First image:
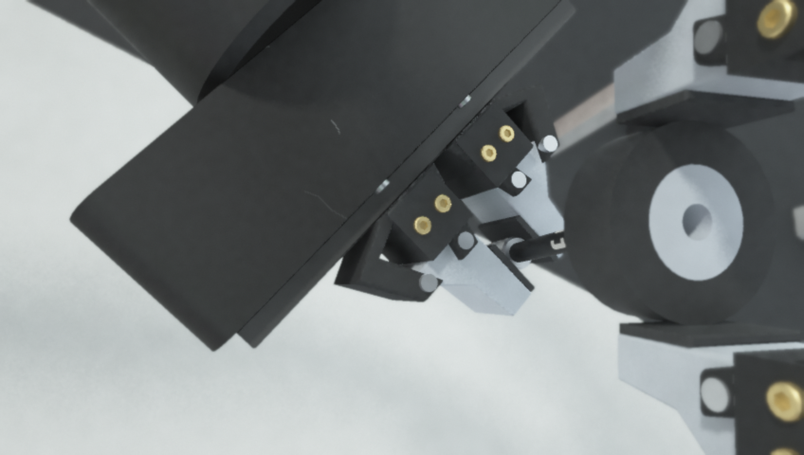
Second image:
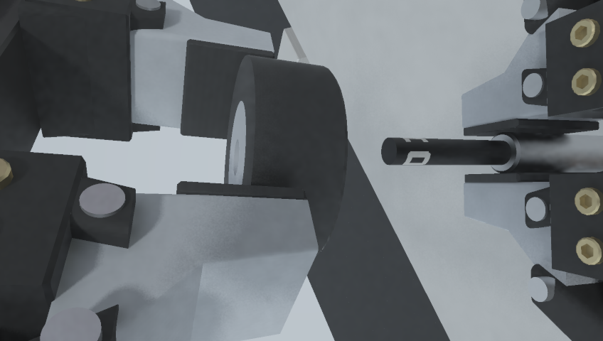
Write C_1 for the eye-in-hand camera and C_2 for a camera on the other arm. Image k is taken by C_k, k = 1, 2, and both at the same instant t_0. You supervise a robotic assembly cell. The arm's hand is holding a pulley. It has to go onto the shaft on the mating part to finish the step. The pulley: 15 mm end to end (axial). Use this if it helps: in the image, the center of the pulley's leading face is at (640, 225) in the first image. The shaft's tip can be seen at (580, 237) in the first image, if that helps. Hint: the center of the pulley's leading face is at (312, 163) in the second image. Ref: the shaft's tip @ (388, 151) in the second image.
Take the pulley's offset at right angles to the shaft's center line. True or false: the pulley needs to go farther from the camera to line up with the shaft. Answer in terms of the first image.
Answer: False

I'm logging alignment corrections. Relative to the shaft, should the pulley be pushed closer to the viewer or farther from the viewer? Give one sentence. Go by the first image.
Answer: It should be pushed closer to the viewer.

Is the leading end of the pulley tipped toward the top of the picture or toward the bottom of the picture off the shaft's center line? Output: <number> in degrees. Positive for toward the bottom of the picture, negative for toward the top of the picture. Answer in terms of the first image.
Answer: -7

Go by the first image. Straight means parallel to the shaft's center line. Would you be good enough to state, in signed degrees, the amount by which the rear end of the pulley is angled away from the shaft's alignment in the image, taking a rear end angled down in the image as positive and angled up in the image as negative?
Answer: +7°
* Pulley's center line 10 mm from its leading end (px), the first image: (677, 223)
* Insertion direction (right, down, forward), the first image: [-0.27, 0.16, 0.95]
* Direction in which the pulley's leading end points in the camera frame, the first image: [-0.28, 0.04, 0.96]
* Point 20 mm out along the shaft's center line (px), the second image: (296, 149)
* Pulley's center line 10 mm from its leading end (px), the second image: (261, 159)
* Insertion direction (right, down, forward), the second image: [0.93, 0.00, 0.36]
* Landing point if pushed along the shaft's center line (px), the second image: (382, 163)
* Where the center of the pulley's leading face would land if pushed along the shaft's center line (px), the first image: (593, 237)
